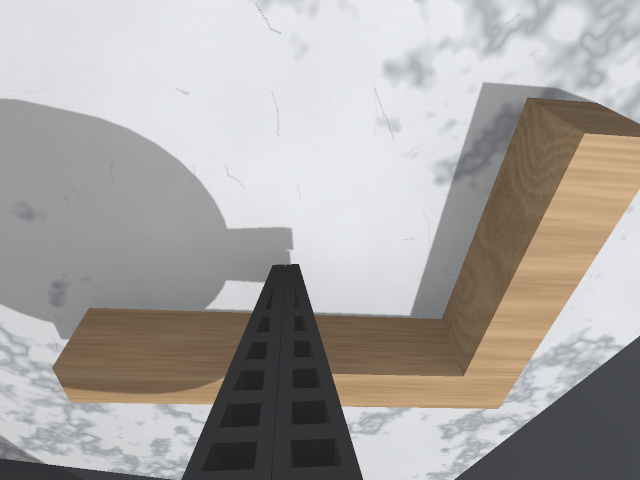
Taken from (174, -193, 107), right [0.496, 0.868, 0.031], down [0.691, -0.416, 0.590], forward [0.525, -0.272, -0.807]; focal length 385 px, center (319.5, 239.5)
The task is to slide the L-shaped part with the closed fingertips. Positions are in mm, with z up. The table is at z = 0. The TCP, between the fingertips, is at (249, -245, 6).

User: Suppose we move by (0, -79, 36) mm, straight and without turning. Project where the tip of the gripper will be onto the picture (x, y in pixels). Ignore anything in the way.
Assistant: (81, 447)

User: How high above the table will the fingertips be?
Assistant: 42 mm

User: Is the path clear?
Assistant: No

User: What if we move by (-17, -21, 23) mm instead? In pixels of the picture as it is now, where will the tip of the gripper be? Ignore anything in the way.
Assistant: (191, 323)
